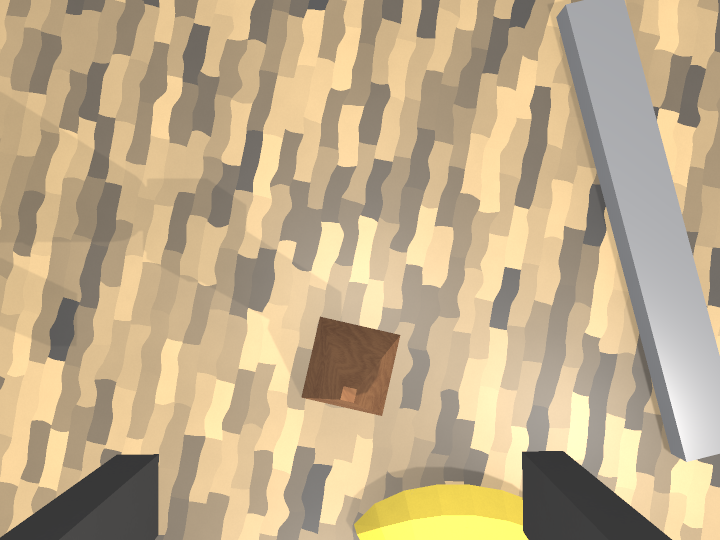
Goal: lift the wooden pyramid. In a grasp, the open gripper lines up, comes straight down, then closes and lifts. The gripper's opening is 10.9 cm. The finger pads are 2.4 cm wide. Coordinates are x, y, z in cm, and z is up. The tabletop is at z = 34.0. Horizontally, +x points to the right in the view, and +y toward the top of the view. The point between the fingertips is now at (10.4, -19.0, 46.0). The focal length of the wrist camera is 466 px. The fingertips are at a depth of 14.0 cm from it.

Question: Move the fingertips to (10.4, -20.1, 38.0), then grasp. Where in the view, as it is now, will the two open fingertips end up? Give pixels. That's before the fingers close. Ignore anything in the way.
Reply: (231, 442) and (462, 440)

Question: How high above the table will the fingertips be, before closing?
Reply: 4.0 cm

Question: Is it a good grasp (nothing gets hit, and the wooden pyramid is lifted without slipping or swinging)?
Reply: No.

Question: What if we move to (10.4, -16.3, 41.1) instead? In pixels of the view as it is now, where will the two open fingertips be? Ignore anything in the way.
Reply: (211, 372) and (478, 370)

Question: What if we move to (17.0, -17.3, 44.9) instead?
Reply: (376, 426) and (709, 423)

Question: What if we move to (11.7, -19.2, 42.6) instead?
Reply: (235, 459) and (526, 457)

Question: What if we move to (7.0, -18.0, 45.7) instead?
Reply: (54, 456) and (408, 454)

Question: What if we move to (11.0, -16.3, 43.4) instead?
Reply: (209, 386) and (514, 384)

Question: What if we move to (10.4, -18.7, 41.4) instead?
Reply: (208, 433) and (481, 431)

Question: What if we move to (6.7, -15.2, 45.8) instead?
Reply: (44, 365) and (399, 362)
